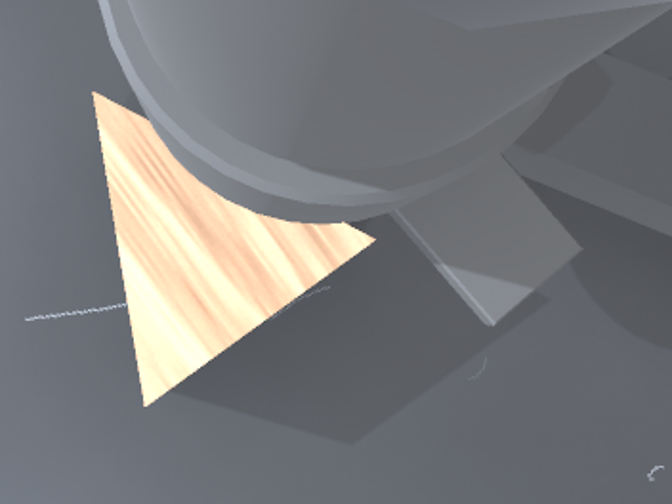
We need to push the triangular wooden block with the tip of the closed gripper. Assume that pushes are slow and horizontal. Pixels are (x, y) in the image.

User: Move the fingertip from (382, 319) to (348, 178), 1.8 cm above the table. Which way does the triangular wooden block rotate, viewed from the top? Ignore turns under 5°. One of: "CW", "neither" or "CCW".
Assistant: CCW
